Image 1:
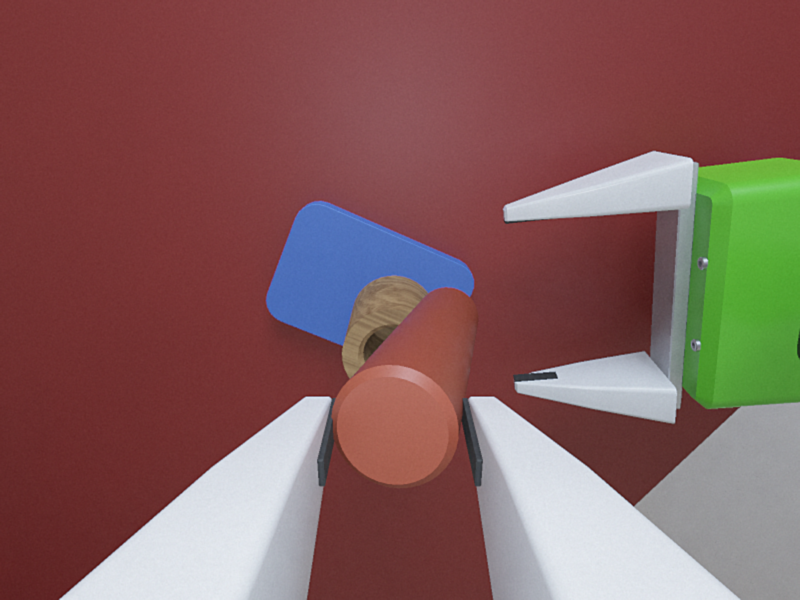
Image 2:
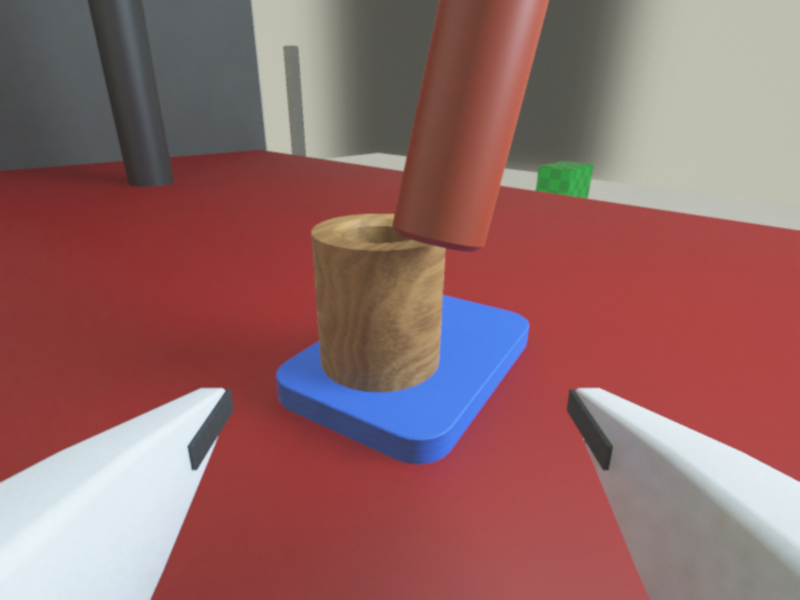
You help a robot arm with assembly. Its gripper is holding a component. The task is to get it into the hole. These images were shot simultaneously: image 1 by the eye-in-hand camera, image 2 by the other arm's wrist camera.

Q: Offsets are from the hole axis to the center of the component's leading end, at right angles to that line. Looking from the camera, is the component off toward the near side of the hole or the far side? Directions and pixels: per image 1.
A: Near side
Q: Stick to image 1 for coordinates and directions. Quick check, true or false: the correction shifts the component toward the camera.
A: False
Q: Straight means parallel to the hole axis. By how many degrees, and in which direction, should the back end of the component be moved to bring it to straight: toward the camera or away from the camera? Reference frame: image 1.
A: 11.3°, away from the camera
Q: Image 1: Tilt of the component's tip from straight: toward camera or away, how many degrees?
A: Away, 11.3°
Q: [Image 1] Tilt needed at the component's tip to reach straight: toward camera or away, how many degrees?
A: Toward, 11.3°
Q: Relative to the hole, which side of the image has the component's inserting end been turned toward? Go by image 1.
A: Right
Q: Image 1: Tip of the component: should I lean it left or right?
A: Left.
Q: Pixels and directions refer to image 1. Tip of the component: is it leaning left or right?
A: Right.
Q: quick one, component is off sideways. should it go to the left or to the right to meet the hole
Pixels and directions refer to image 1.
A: to the left
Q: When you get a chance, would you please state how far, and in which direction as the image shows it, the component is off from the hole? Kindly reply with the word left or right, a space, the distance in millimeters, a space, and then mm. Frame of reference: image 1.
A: right 22.9 mm
